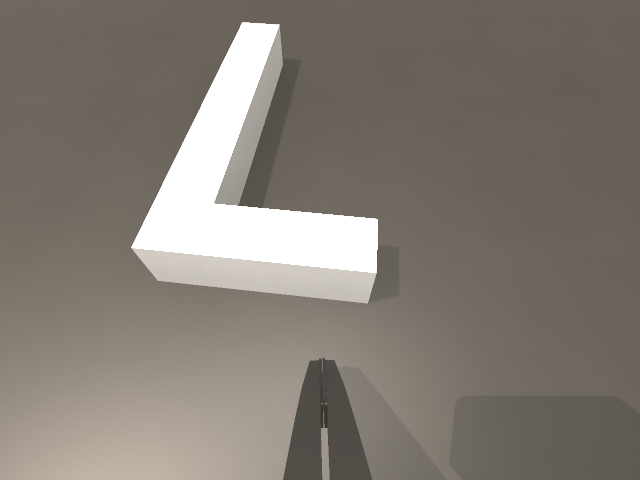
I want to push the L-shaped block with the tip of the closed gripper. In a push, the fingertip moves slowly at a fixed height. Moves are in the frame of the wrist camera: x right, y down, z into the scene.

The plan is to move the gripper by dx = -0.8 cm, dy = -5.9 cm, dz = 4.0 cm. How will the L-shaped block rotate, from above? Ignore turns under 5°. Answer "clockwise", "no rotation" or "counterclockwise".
counterclockwise

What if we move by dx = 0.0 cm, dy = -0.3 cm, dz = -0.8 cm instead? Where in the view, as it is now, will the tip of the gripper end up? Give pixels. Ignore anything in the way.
(322, 368)
